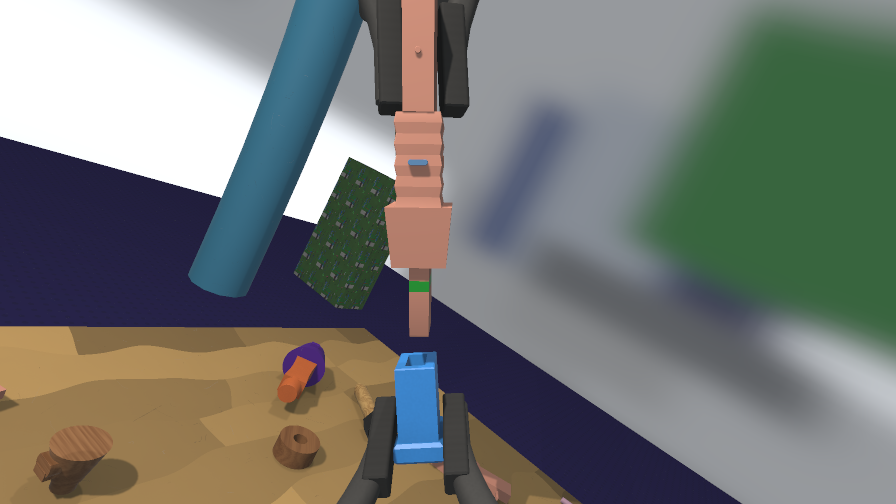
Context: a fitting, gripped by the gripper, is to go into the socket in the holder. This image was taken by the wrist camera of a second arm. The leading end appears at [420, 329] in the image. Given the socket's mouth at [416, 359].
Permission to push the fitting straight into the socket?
Not yet. Swing the fitting's tail end 3° left and 9° farther from the camera, pivoting on its leading end. Shift the fitting 1.8 mm left and 4.3 mm farther from the camera. Then push it straight in.
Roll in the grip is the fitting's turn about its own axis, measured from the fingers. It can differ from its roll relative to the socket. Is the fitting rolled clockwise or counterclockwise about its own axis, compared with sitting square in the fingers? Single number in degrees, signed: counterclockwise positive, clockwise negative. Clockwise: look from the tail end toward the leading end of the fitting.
-13
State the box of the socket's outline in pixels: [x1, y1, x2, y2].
[405, 354, 427, 366]
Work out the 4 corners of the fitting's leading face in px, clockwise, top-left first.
[413, 322], [430, 323], [428, 337], [409, 336]
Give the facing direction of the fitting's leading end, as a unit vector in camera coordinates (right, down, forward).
[-0.01, 0.98, 0.18]
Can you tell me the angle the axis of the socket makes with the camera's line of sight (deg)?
75°
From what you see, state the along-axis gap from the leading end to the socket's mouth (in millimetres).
10.7 mm
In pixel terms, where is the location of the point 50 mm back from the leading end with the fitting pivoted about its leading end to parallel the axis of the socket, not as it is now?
[411, 172]
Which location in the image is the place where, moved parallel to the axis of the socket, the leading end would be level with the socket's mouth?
[422, 363]
